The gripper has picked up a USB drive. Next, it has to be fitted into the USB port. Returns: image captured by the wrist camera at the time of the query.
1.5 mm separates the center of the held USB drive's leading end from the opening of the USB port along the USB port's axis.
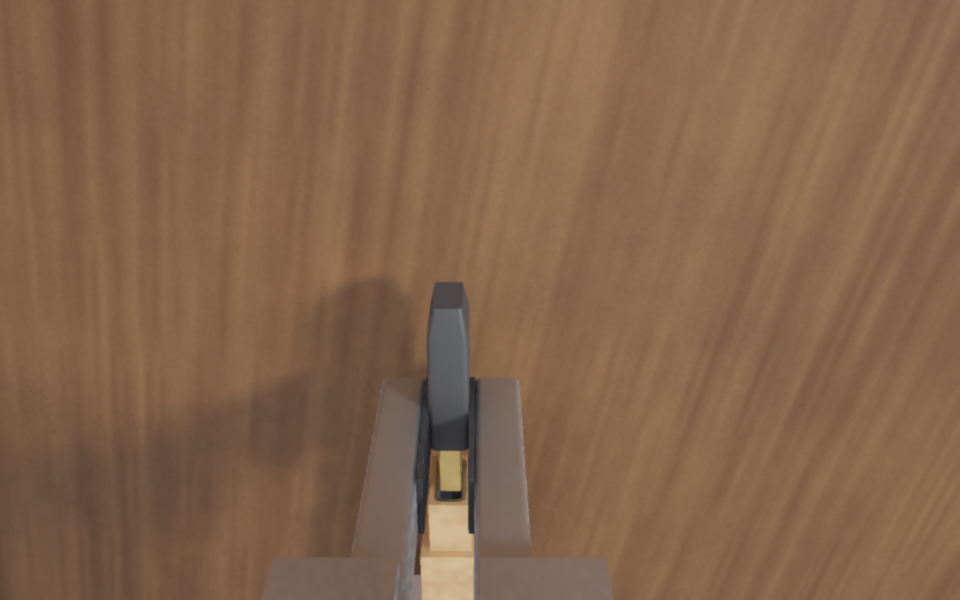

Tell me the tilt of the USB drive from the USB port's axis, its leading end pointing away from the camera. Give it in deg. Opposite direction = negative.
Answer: 0
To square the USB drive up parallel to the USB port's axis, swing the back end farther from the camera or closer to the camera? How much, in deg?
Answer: 0°
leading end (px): (451, 473)
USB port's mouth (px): (450, 479)
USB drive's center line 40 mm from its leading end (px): (448, 313)
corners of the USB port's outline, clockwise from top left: (440, 460), (463, 460), (462, 499), (437, 499)
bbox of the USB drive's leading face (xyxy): [440, 455, 462, 491]
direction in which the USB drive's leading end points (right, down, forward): [0.00, 0.88, 0.47]
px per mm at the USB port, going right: 4.6
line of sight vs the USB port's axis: 50°
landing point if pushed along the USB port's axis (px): (451, 478)
